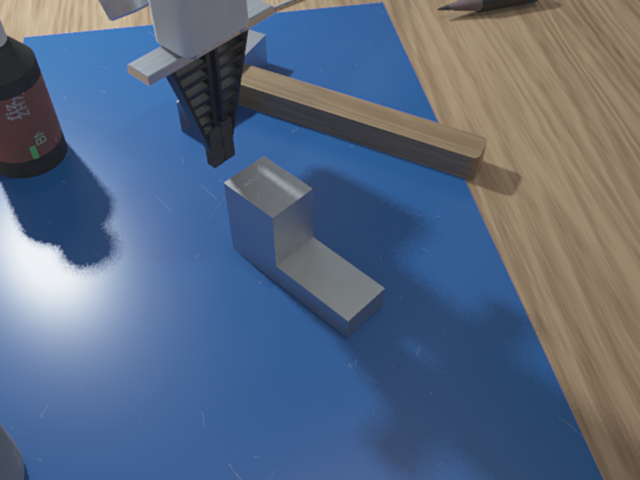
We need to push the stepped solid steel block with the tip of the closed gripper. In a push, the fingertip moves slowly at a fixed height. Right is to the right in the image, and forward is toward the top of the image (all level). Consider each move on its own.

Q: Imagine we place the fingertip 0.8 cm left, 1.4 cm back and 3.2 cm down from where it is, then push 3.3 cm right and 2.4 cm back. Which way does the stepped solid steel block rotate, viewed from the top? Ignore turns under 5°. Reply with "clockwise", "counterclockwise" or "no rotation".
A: no rotation

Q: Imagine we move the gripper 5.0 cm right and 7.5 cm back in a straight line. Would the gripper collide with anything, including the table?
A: Yes

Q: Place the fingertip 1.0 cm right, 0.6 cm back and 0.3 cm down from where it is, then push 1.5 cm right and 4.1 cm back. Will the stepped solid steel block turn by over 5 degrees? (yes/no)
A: yes

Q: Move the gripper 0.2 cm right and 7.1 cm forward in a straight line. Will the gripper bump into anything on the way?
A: No.

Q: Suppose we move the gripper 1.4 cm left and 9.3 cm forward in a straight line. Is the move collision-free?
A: Yes
